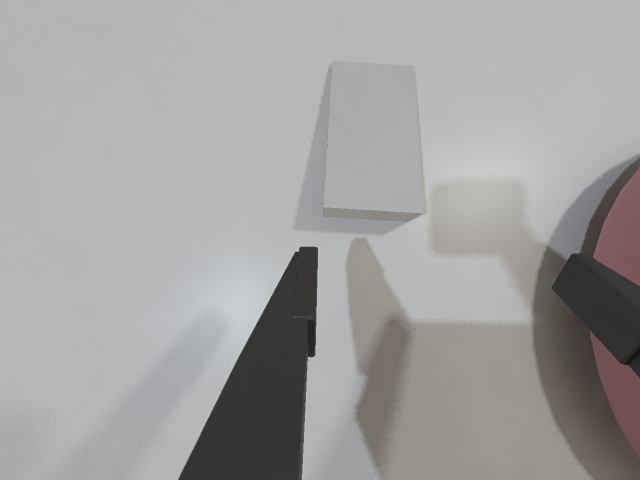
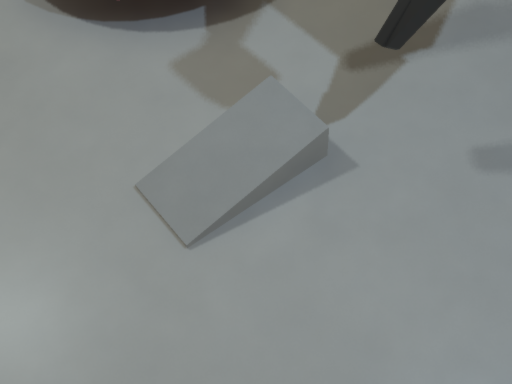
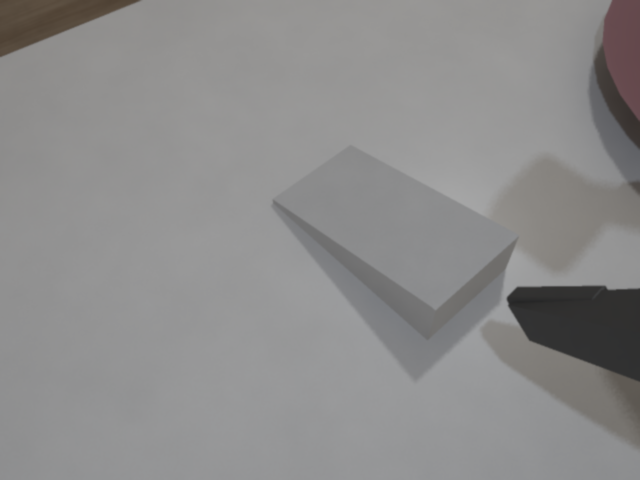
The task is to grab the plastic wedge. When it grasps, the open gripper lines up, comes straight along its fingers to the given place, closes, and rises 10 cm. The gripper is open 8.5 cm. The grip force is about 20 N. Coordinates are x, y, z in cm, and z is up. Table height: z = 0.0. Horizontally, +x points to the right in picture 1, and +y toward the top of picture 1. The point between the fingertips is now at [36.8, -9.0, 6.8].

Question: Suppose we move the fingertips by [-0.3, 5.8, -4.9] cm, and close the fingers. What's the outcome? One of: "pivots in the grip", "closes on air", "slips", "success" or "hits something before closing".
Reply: success

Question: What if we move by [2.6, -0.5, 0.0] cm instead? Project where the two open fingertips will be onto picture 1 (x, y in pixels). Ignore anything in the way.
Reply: [393, 280] and [636, 286]

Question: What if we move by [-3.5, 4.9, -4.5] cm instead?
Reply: [249, 172] and [413, 176]
